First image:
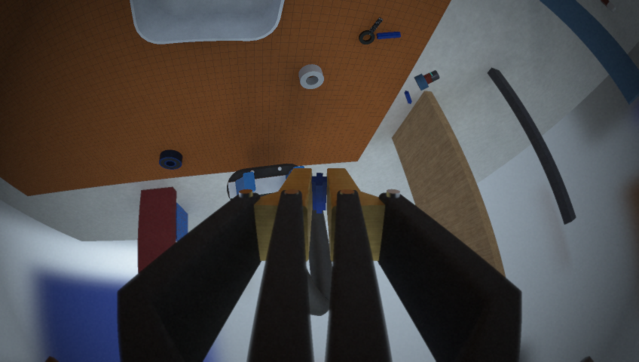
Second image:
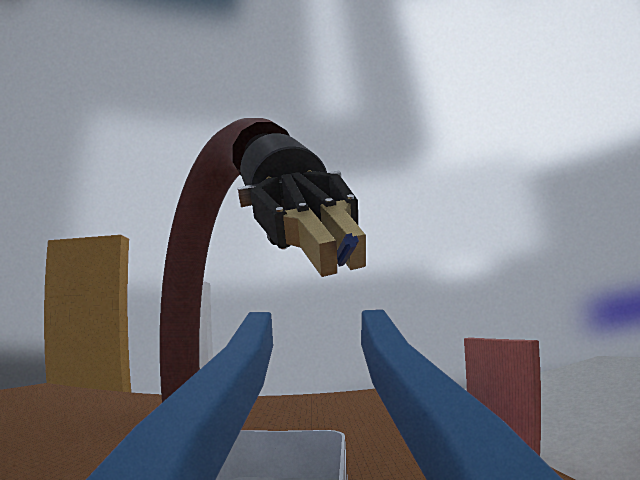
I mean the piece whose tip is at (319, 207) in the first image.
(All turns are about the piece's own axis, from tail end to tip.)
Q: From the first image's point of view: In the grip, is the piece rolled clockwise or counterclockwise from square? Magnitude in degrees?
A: Clockwise, 3 degrees

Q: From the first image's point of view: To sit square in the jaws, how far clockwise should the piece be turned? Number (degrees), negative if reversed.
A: -3
